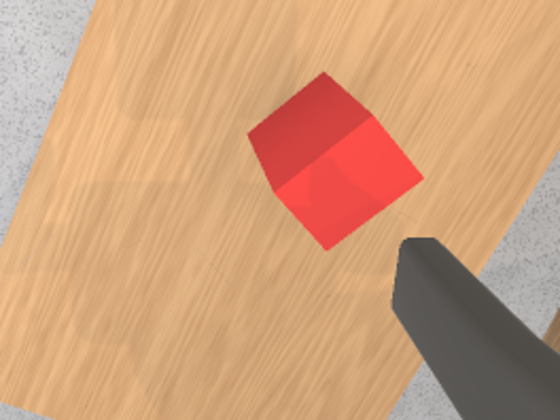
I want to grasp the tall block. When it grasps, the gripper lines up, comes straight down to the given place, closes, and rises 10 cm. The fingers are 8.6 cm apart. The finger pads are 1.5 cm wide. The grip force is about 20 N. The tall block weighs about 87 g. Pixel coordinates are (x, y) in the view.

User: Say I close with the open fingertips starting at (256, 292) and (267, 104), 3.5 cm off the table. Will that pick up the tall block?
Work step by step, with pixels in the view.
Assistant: Way in: clear.
The fingers overlap it by 3.3 cm from their tips.
They meet a corner or a slope.
That's too steep for friction to hold.
Answer: No.
